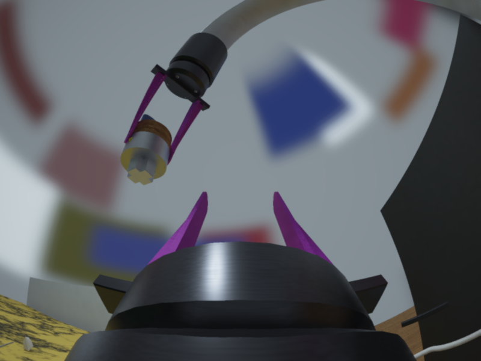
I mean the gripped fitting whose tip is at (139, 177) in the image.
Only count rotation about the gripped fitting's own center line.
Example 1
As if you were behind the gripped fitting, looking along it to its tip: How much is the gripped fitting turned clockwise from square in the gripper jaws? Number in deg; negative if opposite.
-20

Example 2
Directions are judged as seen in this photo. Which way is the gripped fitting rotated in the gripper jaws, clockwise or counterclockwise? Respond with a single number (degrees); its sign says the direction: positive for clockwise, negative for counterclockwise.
20

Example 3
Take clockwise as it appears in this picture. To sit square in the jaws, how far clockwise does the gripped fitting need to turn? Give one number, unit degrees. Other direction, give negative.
-20

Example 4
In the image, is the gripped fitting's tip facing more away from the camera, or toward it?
toward
